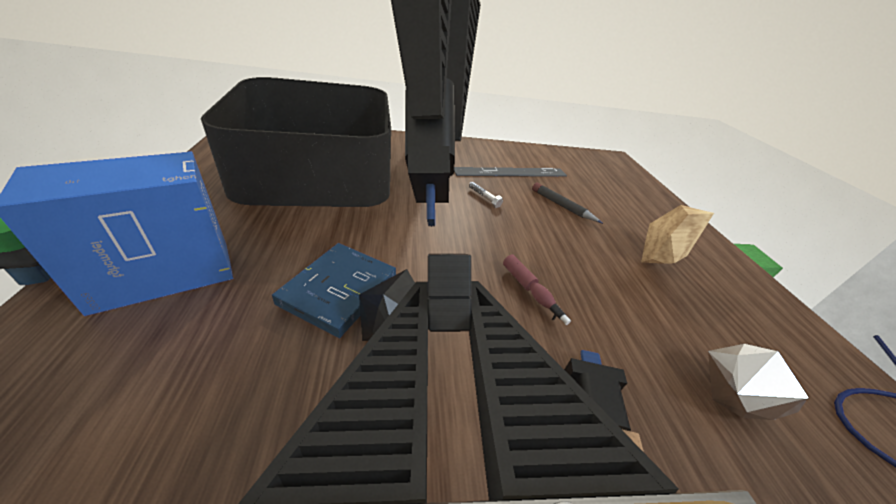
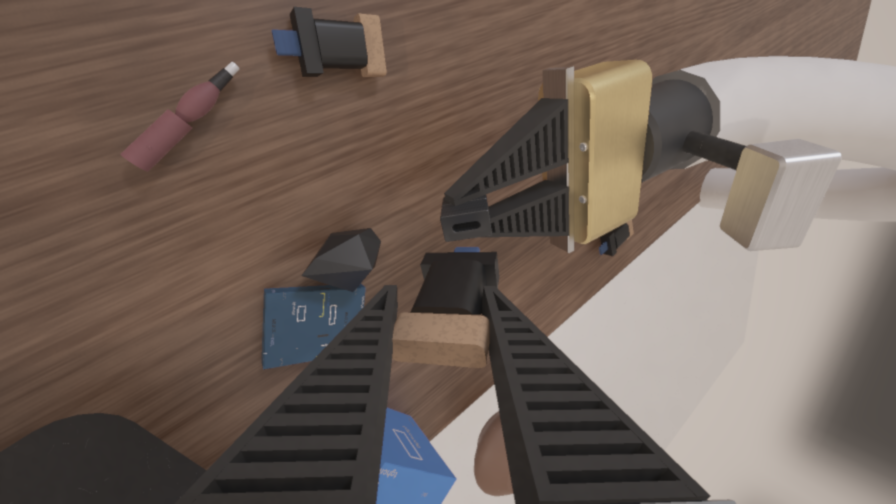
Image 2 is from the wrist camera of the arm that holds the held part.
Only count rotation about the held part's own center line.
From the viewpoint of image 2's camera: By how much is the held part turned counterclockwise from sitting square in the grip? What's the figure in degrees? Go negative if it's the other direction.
12.5
